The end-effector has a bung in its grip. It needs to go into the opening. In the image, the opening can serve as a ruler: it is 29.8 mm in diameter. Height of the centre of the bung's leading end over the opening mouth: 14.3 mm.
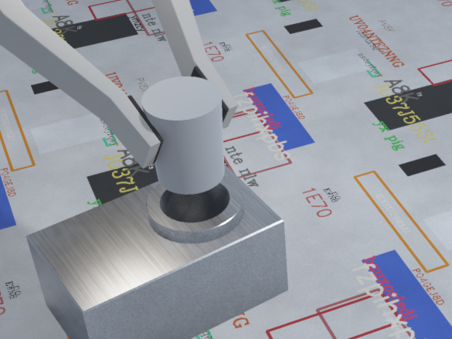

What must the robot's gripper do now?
It's lined up and straight, so push it straight in.
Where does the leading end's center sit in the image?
(191, 173)
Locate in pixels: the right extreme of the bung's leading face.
(224, 169)
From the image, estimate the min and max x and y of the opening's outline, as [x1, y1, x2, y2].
[159, 178, 229, 222]
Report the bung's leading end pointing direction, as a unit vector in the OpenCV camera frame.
[-0.01, 0.75, 0.66]
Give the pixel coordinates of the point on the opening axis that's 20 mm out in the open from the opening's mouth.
(189, 162)
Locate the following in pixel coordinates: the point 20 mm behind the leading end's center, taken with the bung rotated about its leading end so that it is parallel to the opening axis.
(185, 134)
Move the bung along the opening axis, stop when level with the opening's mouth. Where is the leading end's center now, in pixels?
(194, 200)
